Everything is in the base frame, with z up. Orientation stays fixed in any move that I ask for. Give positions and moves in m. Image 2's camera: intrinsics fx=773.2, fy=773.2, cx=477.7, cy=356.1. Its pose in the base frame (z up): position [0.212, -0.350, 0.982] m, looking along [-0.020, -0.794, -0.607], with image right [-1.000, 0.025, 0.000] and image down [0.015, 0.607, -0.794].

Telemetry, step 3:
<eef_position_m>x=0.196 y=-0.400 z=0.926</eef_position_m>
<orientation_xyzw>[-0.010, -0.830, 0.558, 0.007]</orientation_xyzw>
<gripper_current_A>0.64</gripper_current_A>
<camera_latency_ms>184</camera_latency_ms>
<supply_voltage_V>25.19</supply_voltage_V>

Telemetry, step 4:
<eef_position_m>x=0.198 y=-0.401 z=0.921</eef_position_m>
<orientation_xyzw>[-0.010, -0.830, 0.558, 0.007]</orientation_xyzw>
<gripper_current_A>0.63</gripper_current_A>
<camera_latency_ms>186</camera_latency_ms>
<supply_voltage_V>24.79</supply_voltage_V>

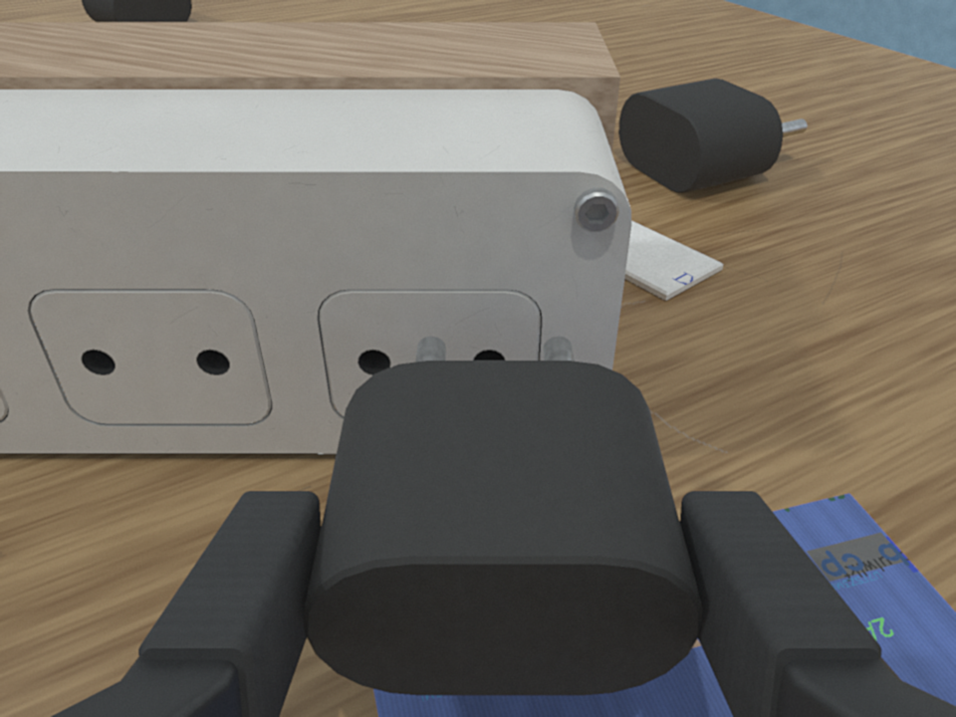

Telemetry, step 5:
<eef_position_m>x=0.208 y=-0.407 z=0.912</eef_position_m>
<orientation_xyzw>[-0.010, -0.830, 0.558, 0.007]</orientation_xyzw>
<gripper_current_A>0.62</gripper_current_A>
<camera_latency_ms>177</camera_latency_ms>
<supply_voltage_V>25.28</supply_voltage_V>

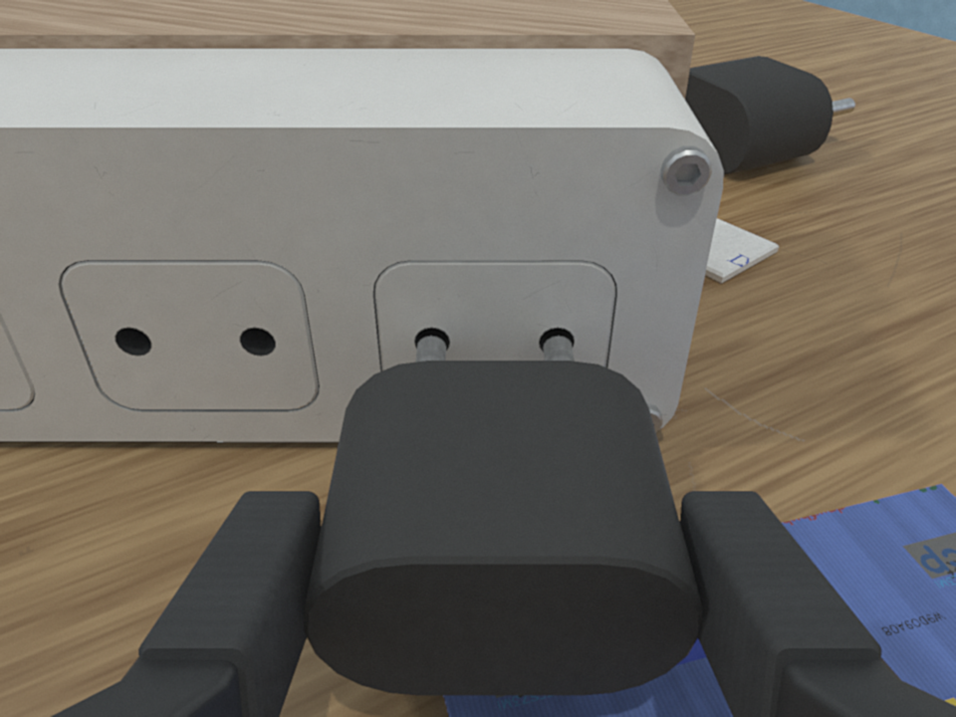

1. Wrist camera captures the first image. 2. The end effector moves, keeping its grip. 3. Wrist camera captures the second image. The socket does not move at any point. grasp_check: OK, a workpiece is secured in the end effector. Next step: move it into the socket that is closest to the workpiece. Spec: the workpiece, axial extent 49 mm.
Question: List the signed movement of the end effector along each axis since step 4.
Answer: x=0.010 y=-0.006 z=-0.009

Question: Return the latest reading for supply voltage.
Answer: 25.28 V

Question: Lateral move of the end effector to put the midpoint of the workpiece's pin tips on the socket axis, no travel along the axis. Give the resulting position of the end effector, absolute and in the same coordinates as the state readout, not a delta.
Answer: x=0.208 y=-0.407 z=0.912
